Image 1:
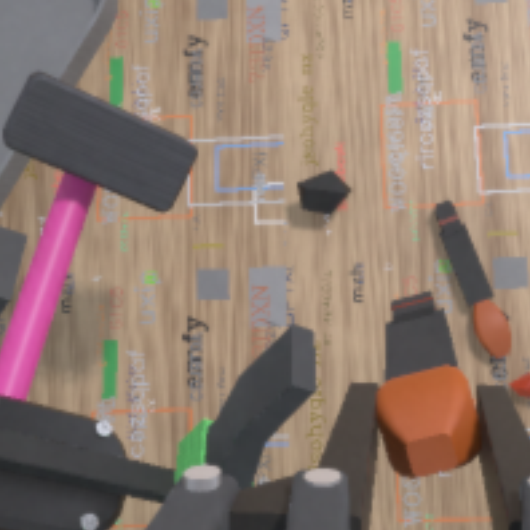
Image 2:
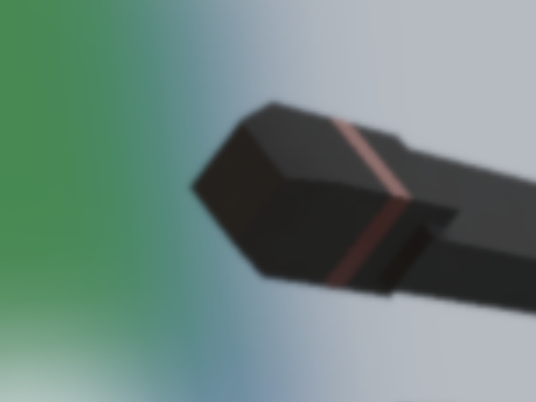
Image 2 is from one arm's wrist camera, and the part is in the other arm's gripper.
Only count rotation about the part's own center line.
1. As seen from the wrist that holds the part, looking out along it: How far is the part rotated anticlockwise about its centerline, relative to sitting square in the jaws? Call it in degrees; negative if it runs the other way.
+15
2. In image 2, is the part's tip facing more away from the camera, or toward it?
Toward
